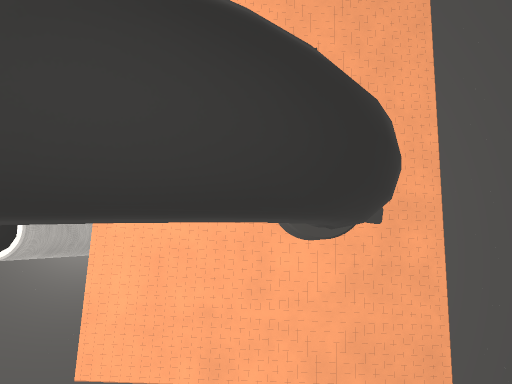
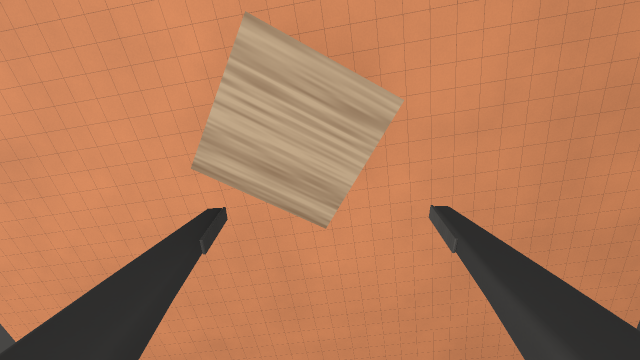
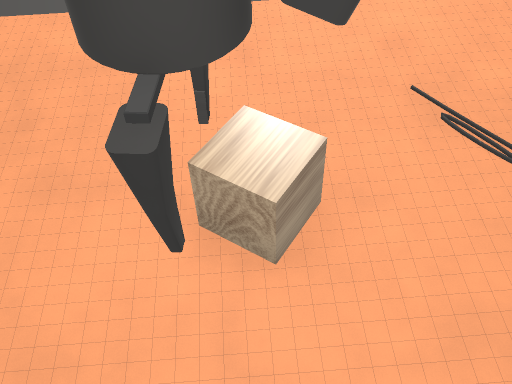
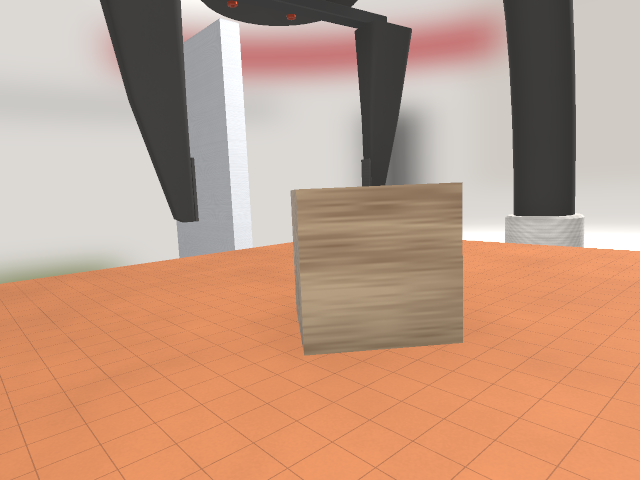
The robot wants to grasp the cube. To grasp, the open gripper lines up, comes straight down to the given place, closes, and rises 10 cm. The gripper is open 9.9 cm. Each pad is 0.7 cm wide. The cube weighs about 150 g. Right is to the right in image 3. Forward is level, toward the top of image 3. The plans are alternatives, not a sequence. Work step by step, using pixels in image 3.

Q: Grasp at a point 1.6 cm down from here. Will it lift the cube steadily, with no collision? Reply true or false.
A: Open fingertips: (182, 256) and (205, 141)
Their height above the table: 3.5 cm
Way in: clear.
The fingers overlap it by 2.8 cm from their tips.
They meet a corner or a slope.
That's too steep for friction to hold.
Answer: false

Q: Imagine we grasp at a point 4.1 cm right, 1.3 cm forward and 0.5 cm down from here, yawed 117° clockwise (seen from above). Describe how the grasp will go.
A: Open fingertips: (195, 141) and (326, 195)
Their height above the table: 4.6 cm
Way in: clear.
The fingers overlap it by 1.7 cm from their tips.
Width at the pads: 6.3 cm
Once gripped, the pads press on it head-on.
Weight: about 150 g
Center of mass: (259, 183), 0.1 cm horizontally from the middle of where it's gripped
The pads can hold that.
Answer: It's held firmly, and lifts cleanly.

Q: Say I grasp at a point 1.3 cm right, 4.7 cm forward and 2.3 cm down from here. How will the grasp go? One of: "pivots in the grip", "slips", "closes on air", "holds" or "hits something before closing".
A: Open fingertips: (211, 202) and (227, 105)
Their height above the table: 2.8 cm
Way in: a finger hits the cube at (201, 167).
Answer: hits something before closing

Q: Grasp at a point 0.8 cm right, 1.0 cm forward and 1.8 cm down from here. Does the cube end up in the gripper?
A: Open fingertips: (197, 244) and (216, 133)
Their height above the table: 3.3 cm
Way in: clear.
The fingers overlap it by 3.0 cm from their tips.
They meet a corner or a slope.
That's too steep for friction to hold.
Answer: No

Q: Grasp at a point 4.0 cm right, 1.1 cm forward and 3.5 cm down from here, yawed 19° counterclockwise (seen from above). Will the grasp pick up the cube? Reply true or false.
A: Open fingertips: (241, 150) and (278, 256)
Their height above the table: 1.6 cm
Way in: clear.
The fingers overlap it by 4.7 cm from their tips.
Width at the pads: 8.8 cm
Once gripped, the pads press on it about 15° from head-on.
Weight: about 150 g
Center of mass: (259, 183), 0.3 cm horizontally from the middle of where it's gripped
The pads can hold that.
Answer: true

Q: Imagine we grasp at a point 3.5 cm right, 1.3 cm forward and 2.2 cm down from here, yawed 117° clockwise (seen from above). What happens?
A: Open fingertips: (190, 157) and (315, 211)
Their height above the table: 3.0 cm
Way in: clear.
The fingers overlap it by 3.3 cm from their tips.
Width at the pads: 6.3 cm
Once gripped, the pads press on it head-on.
Weight: about 150 g
Center of mass: (259, 183), 0.2 cm horizontally from the middle of where it's gripped
The pads can hold that.
Answer: It's held firmly, and lifts cleanly.

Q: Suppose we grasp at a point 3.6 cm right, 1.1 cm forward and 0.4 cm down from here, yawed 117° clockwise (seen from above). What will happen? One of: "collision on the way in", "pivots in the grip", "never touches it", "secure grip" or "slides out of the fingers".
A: Open fingertips: (187, 141) and (318, 195)
Their height above the table: 4.7 cm
Way in: clear.
The fingers overlap it by 1.6 cm from their tips.
Width at the pads: 6.3 cm
Once gripped, the pads press on it head-on.
Weight: about 150 g
Center of mass: (259, 183), 0.3 cm horizontally from the middle of where it's gripped
The pads can hold that.
Answer: secure grip

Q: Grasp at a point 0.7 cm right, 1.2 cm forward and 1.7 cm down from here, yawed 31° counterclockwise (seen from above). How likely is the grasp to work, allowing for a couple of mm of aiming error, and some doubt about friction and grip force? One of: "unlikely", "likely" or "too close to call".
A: Open fingertips: (181, 135) and (239, 233)
Their height above the table: 3.4 cm
Way in: clear.
The fingers overlap it by 2.9 cm from their tips.
They meet a corner or a slope.
That's too steep for friction to hold.
Answer: unlikely
